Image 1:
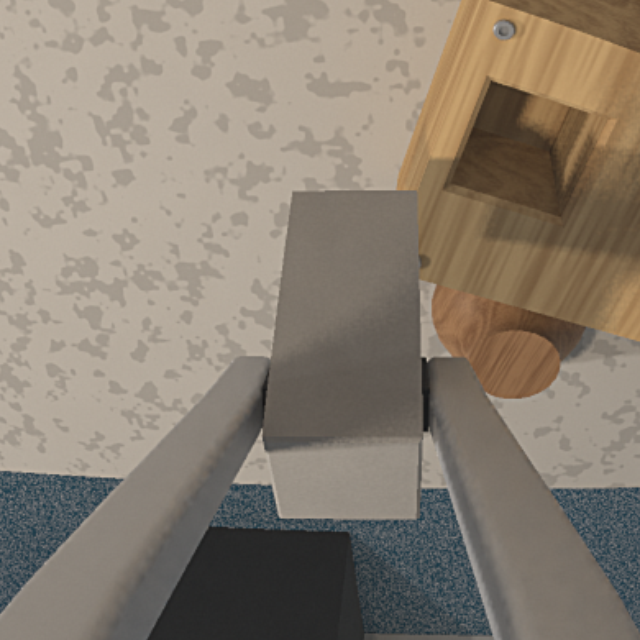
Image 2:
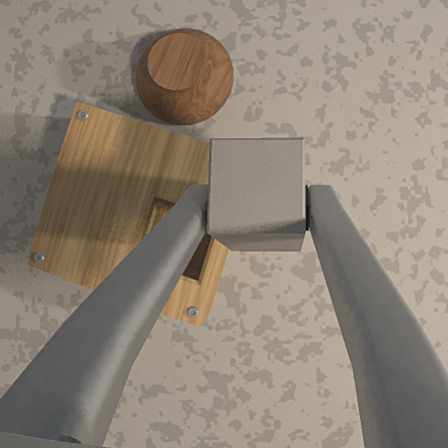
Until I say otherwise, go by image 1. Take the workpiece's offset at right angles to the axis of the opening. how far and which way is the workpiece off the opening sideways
41 mm left

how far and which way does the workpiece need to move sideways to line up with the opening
41 mm right

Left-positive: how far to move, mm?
-41 mm

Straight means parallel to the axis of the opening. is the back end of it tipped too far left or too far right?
right

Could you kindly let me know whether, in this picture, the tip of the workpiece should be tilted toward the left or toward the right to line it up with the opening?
The tip should be tilted toward the right.

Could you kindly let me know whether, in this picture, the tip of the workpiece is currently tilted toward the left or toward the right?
The tip is tilted toward the left.

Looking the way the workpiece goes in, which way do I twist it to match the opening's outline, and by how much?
Clockwise, 17°

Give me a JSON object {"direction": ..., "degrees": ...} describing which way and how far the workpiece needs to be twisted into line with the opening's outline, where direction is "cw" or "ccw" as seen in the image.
{"direction": "cw", "degrees": 17}

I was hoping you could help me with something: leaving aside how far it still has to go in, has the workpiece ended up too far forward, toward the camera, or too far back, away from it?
back

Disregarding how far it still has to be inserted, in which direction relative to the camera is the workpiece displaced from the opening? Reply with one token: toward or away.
away

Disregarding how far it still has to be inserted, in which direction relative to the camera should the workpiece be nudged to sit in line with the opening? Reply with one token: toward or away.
toward

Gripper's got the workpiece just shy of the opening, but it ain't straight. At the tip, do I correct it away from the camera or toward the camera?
Away

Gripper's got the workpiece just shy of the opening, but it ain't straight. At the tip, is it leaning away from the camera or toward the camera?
Toward

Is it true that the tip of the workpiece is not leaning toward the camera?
No
